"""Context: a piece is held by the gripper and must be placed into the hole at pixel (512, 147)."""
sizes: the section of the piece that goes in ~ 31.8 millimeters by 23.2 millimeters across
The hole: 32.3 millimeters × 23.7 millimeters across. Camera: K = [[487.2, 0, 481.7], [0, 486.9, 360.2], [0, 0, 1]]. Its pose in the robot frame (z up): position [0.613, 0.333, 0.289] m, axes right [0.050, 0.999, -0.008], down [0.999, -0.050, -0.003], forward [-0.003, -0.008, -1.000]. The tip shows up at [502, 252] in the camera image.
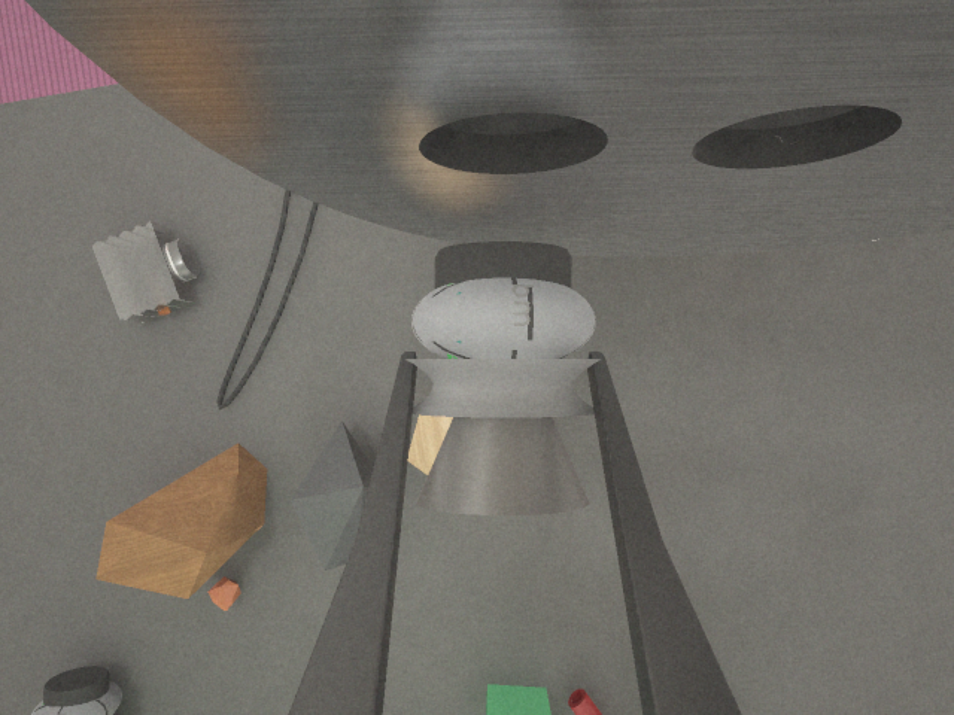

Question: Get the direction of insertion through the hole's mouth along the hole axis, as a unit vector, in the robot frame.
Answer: [-1.00, 0.03, 0.00]
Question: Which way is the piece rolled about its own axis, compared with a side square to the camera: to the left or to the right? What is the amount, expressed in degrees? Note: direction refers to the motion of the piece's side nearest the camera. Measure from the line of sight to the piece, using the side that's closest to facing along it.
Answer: right, 2°
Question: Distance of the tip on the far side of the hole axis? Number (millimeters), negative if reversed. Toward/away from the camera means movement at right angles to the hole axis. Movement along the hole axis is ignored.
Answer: 29.3
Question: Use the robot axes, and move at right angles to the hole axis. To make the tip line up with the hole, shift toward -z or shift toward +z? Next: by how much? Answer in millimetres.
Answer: +z, 29.3 mm
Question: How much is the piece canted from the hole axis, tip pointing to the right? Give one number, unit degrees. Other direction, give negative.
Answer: 1
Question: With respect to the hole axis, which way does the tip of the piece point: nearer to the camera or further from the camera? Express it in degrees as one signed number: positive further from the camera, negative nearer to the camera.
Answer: 0
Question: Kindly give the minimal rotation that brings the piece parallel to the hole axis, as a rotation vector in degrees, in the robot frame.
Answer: [0, 0, 1]
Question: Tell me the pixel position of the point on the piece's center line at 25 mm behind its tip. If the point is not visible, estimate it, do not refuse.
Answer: [502, 360]
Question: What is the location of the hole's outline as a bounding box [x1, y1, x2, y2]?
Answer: [418, 112, 608, 174]
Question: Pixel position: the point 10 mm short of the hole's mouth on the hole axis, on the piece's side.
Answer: [513, 205]
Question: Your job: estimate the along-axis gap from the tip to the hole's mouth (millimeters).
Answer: 11.5 mm
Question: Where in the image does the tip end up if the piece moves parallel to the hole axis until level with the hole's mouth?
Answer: [502, 203]
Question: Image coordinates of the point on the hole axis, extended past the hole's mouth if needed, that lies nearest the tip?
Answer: [513, 214]
